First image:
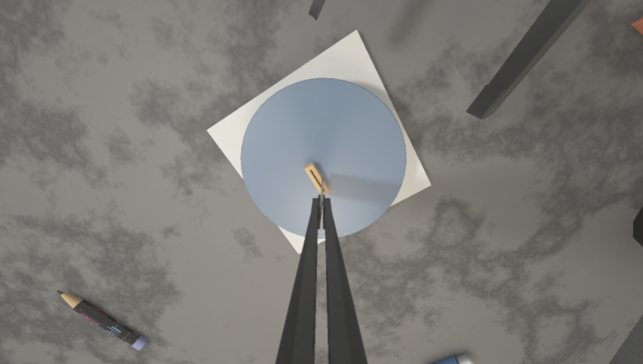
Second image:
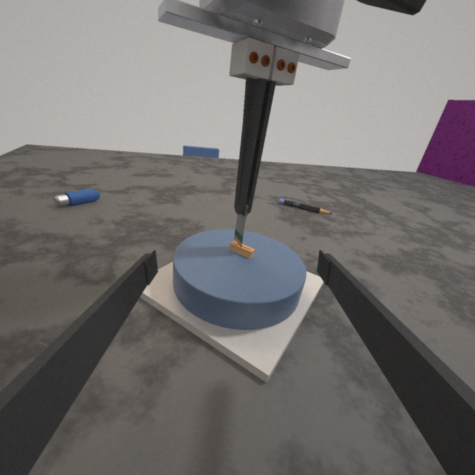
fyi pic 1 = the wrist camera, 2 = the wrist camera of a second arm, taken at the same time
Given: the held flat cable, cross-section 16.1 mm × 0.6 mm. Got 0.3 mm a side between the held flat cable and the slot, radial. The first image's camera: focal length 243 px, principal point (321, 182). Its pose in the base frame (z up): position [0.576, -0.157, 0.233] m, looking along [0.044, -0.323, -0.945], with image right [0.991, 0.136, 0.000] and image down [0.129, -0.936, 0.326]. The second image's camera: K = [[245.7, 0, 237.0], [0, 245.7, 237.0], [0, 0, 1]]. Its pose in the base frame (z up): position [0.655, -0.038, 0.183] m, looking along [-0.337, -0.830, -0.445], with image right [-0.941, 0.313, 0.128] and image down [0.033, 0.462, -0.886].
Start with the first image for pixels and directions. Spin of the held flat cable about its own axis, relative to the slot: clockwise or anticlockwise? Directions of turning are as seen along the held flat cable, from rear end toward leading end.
clockwise
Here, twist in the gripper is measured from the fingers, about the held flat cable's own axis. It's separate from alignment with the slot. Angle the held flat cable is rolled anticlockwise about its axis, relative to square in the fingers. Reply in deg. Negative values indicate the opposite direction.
-4
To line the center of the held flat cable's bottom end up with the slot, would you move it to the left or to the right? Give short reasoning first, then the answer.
Leading end at (321, 187), slot at (317, 180)
Gap along the axis ≈ 1.4 mm
Pushed straight in, it lands at (321, 186)
Its miss has a component of 4.4 px to the right
Scale that way ≈ 1.54 px/mm
Offset = 4.4 / 1.54 = 2.9 mm
=> left
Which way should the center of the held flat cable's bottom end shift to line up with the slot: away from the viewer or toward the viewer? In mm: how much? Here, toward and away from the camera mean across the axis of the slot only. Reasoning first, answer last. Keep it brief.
The first image: leading end at (321, 187), slot at (317, 180)
The second image: leading end at (237, 242), slot at (242, 246)
Let g be the gap along the axis, d the offset away from the first image's camera, and s the offset to the right in the first image
s ≈ 2.9 mm
In the first image it looks 4.1 mm out along the axis: 0.32 g + 0.95 d - 0.03 s = 4.1
In the second image it looks 2.1 mm out along the axis: 0.88 g + 0.41 d - 0.24 s = 2.1
Solving: g = 1.3 mm, d = 4.0 mm
=> 4.0 mm toward
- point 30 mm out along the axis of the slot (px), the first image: (316, 198)
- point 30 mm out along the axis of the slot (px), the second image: (247, 213)
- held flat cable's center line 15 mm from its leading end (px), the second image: (239, 227)
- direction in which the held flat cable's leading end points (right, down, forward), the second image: [-0.13, 0.89, 0.44]
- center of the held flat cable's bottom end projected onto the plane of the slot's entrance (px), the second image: (237, 244)
